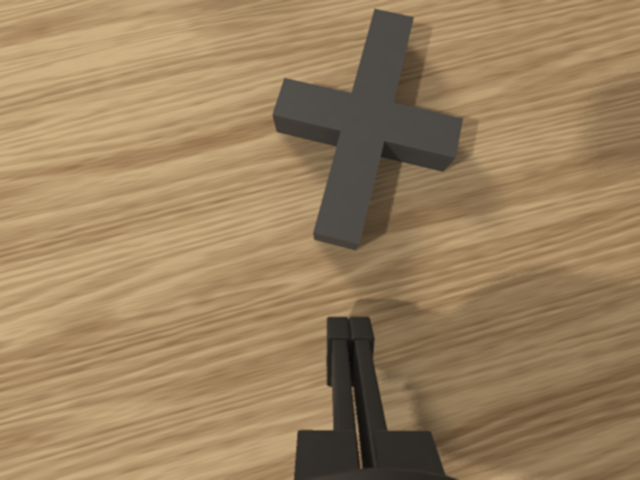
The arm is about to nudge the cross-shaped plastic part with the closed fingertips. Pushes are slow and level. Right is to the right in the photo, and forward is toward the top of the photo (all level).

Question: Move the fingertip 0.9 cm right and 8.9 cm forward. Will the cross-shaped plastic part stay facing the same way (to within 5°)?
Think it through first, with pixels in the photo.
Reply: The push goes from [347, 340] to [362, 159].
In the photo, it goes mostly up.
The center of mass is at [365, 125].
The push's line passes through the center of mass.
Pushing up, through the center of mass, slides it with almost no turn.
Answer: Yes.

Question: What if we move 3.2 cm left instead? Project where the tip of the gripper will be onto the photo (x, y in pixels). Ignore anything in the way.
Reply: [277, 340]

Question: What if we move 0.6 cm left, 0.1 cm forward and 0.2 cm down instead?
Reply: [333, 338]

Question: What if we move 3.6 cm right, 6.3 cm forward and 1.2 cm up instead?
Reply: [425, 200]

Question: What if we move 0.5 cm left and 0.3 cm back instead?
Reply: [337, 347]
